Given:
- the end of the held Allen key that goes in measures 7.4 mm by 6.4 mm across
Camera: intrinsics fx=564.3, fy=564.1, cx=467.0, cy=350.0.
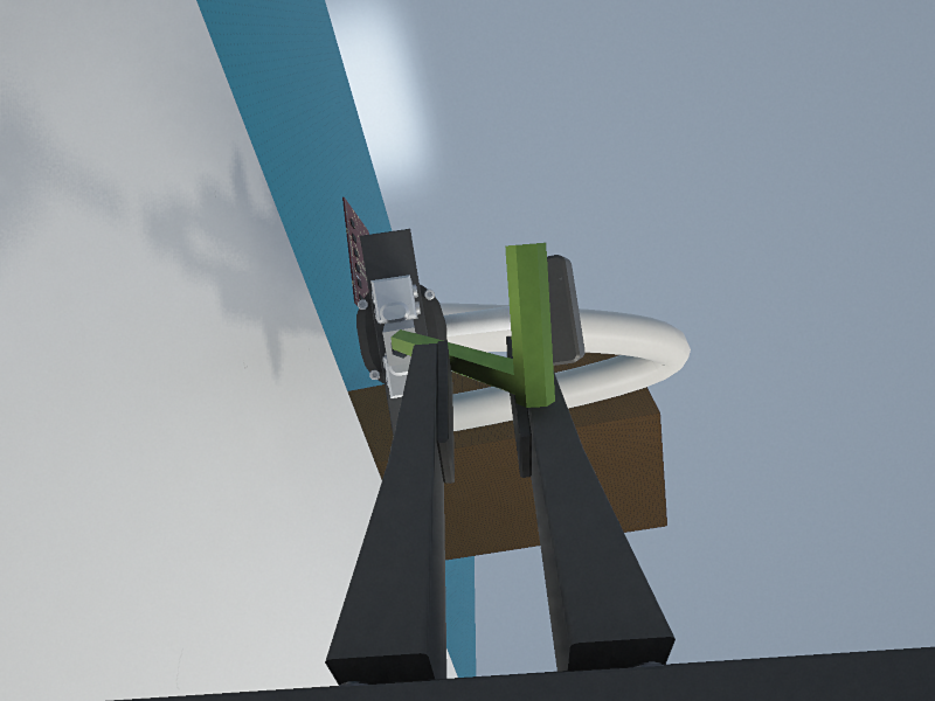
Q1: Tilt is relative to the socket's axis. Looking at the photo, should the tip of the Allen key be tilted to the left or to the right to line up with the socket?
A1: To the right.
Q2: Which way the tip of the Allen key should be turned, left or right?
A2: It should be turned to the right.
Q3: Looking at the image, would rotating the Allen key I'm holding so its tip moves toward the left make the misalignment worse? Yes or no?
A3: Yes
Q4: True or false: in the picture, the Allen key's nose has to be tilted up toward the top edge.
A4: True
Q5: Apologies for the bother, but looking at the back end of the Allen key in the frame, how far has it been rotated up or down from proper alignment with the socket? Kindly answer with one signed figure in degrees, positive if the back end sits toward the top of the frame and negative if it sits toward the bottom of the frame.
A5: +2°
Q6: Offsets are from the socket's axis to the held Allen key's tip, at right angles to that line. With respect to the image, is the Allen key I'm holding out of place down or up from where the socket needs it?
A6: up
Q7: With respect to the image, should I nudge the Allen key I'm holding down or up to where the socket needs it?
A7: down
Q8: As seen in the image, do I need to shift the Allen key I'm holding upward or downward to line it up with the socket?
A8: downward
